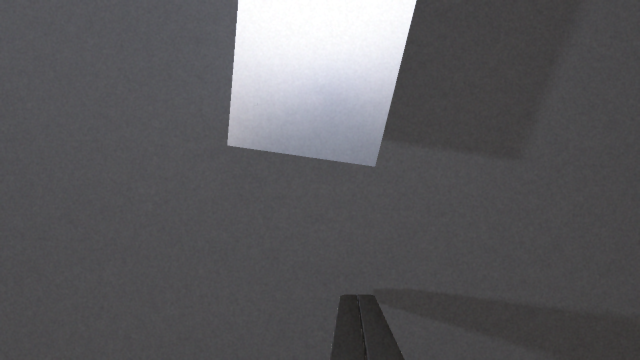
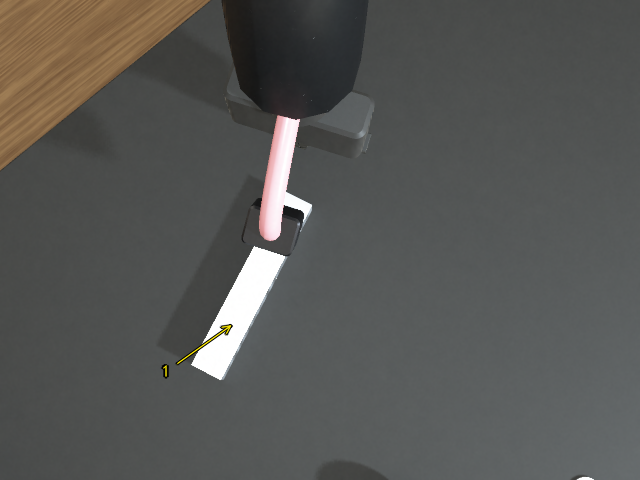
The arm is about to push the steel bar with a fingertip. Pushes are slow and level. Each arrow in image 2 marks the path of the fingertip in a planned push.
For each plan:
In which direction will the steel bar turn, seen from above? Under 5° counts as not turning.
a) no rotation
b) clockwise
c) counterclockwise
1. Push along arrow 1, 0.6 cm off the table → c
